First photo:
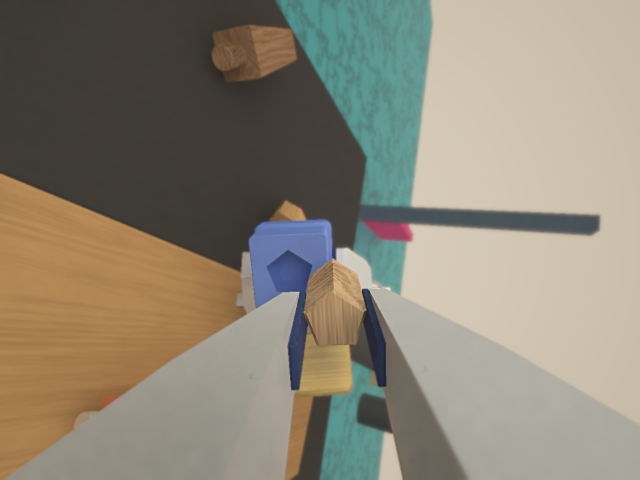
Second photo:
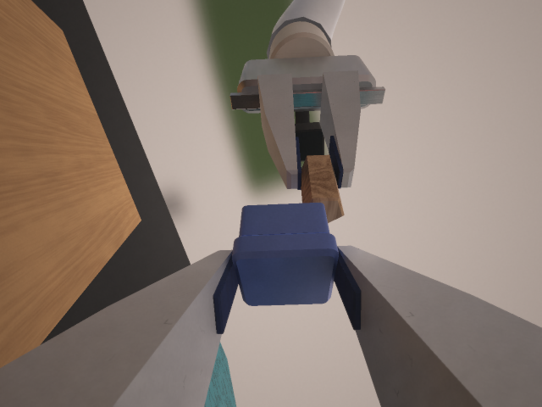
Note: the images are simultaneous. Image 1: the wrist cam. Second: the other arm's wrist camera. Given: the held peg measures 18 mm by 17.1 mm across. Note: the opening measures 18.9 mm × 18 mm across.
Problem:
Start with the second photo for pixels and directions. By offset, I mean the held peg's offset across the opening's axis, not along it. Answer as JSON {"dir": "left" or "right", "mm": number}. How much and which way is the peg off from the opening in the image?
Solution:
{"dir": "right", "mm": 17.8}
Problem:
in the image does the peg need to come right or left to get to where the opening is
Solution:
left
